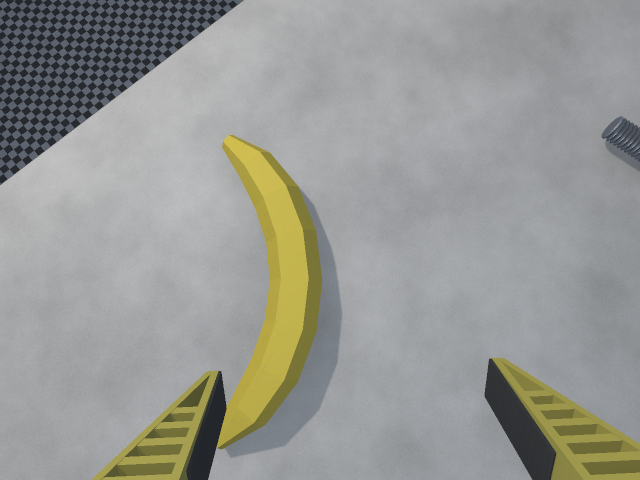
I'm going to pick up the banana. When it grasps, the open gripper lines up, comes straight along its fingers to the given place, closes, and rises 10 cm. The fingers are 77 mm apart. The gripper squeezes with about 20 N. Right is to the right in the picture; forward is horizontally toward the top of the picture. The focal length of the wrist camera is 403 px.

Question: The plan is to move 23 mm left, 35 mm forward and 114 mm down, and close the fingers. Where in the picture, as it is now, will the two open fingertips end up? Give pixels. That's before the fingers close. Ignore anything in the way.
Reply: (232, 289) and (363, 283)

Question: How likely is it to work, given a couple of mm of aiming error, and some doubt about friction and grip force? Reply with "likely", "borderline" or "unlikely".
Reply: likely
